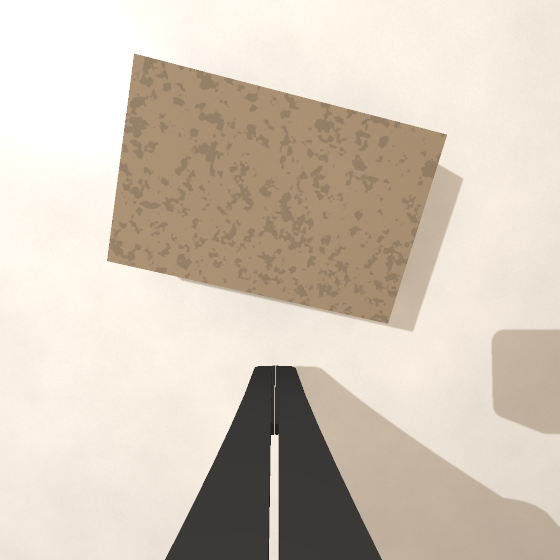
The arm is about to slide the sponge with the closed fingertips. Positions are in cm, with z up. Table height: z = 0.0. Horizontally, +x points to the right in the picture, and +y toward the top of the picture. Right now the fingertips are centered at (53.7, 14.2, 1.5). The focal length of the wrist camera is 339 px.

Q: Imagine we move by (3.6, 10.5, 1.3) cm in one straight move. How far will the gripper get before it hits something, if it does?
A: About 3.0 cm

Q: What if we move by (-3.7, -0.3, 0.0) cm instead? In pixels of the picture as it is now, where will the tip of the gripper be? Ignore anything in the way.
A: (183, 377)

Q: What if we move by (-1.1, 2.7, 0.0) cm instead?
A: (245, 306)
